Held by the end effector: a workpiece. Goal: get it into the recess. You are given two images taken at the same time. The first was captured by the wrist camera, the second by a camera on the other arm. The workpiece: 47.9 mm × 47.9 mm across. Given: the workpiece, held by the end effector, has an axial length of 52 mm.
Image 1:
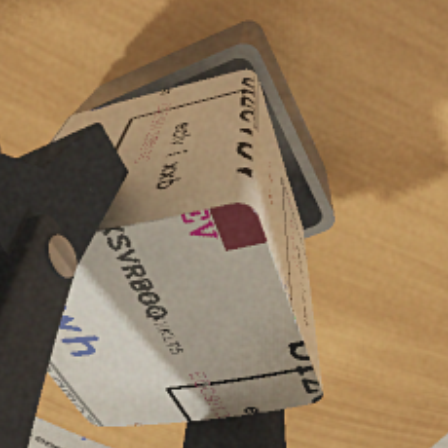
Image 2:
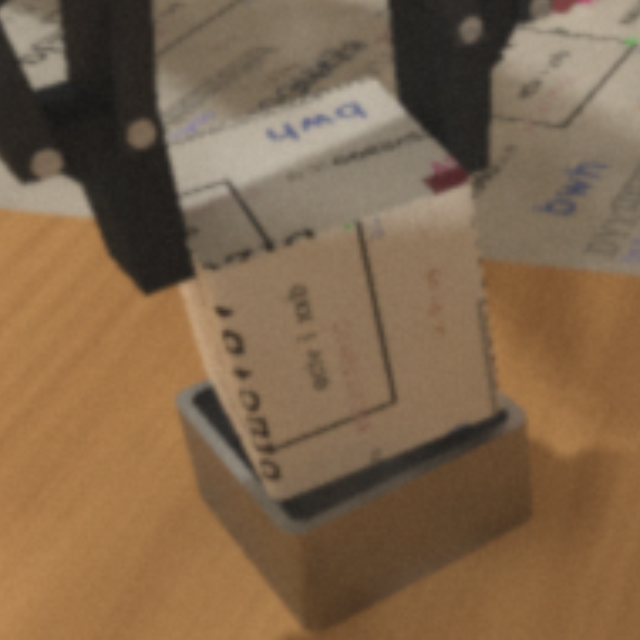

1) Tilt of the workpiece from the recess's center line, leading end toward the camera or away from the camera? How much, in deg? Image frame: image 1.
Toward, 2.1°
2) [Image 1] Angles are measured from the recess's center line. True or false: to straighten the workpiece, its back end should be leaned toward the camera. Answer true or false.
true
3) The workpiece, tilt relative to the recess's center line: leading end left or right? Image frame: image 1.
Left
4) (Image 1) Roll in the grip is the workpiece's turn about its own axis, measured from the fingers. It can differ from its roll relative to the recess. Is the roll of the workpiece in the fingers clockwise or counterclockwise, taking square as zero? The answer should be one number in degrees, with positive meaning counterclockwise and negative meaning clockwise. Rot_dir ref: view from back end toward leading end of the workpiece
-8.9
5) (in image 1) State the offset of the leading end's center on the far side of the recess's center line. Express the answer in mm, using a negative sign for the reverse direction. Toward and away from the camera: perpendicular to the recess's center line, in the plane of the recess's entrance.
-0.2
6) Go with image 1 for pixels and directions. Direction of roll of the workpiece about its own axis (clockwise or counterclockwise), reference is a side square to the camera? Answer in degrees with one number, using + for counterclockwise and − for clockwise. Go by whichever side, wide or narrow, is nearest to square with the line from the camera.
+29.8
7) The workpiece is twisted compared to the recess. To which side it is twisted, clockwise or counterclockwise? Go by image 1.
Clockwise
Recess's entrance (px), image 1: (198, 179)
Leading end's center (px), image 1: (186, 181)
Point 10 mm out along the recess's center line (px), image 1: (193, 199)
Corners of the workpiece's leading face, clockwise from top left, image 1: (62, 117), (255, 66), (305, 235), (134, 269)
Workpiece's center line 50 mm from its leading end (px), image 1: (154, 334)
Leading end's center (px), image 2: (348, 387)
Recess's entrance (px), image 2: (347, 406)
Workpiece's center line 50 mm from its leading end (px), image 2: (299, 175)
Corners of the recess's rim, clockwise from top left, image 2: (186, 396), (388, 309), (515, 417), (295, 525)
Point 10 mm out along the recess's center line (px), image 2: (340, 367)
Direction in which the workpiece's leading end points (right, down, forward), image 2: [0.10, 0.78, 0.61]
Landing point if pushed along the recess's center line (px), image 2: (350, 398)
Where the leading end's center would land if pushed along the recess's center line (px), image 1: (188, 175)
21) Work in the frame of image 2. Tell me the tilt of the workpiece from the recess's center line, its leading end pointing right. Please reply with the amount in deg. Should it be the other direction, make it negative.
+2.8
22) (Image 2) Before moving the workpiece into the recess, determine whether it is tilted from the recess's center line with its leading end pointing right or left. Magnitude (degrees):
Right, 2.8°
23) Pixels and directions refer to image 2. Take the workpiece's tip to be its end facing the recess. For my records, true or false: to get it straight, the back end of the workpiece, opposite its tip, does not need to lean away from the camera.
False
